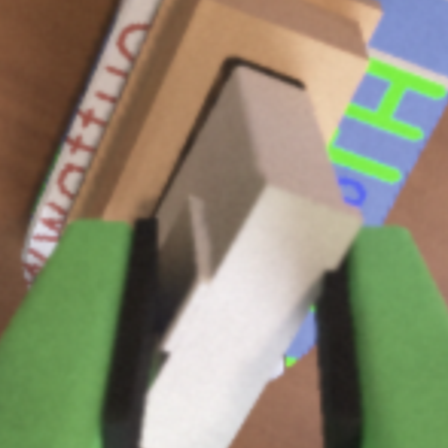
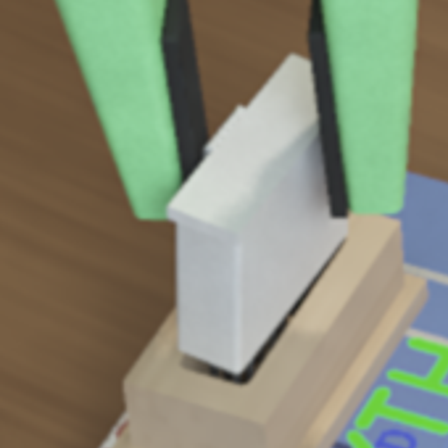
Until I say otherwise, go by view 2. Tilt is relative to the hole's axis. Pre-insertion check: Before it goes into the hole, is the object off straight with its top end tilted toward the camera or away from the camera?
Its top end is tilted 3° toward the camera.
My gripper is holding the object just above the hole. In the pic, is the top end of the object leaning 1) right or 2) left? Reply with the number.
1
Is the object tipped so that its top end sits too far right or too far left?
right
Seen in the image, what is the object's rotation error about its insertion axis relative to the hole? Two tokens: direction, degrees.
clockwise 3
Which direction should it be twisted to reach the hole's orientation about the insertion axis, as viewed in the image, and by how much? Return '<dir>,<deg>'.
counterclockwise,3
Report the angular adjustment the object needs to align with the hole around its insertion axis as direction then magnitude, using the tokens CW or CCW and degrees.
CCW 3
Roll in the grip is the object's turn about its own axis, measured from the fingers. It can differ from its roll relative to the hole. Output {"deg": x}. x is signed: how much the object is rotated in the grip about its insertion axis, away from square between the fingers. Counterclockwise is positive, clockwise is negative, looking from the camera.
{"deg": -25}
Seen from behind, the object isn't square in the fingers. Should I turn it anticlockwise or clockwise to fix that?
anticlockwise
